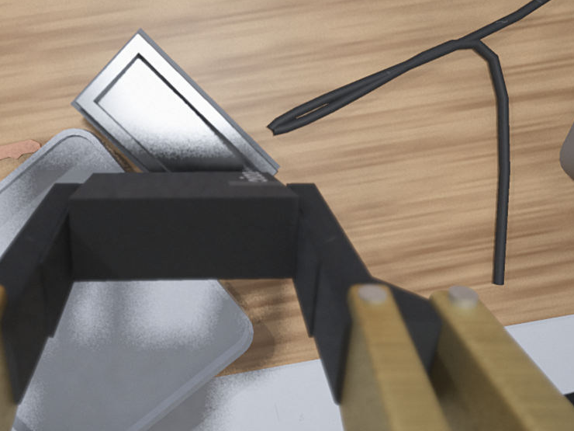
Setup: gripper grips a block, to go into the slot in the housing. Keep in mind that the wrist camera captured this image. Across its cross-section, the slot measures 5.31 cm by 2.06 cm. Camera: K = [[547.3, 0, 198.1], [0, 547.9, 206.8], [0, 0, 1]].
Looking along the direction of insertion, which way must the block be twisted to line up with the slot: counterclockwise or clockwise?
clockwise
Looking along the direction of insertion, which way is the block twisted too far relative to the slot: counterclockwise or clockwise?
counterclockwise
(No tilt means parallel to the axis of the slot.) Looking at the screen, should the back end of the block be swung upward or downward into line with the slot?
upward
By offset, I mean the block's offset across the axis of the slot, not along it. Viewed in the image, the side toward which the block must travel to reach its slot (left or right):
Left
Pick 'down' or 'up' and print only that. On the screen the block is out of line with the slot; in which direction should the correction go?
up
